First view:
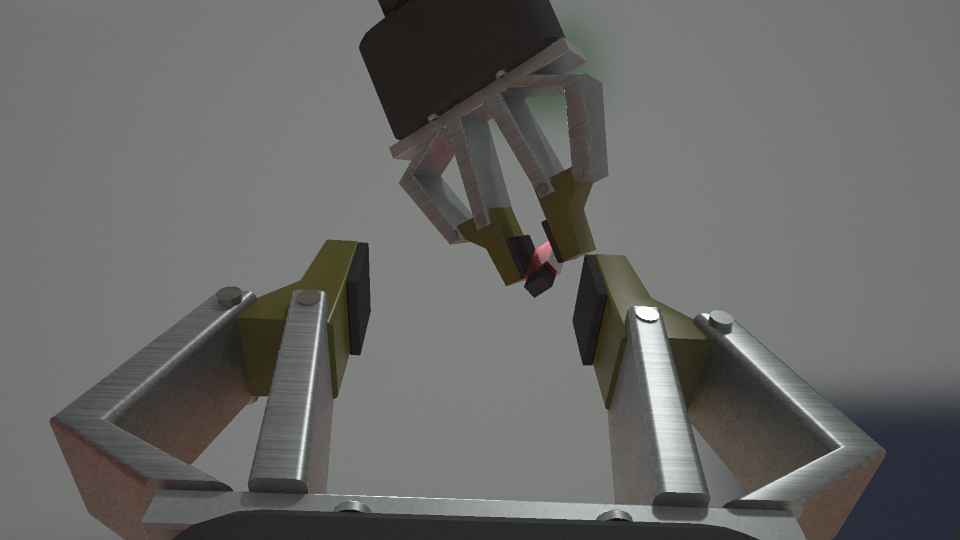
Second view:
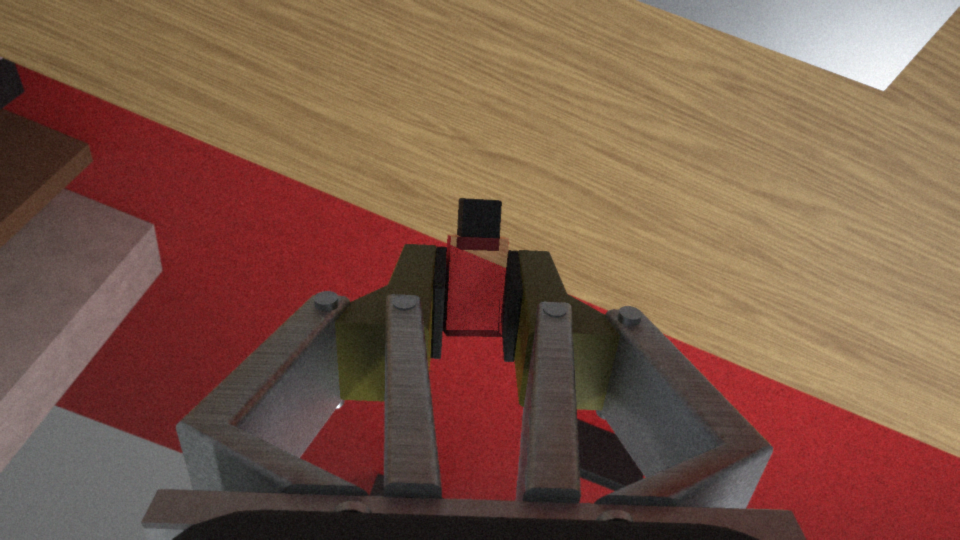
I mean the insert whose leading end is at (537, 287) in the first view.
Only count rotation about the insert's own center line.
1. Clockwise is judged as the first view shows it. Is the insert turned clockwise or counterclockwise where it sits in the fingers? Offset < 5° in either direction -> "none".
Counterclockwise

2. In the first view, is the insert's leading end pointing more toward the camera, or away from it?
Toward

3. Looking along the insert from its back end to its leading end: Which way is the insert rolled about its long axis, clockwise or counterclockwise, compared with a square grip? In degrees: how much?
Clockwise, 10°

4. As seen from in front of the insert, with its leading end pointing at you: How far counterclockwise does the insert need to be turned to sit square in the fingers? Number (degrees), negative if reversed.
-10

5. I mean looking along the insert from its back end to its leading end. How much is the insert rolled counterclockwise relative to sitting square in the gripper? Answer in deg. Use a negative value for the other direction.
-10
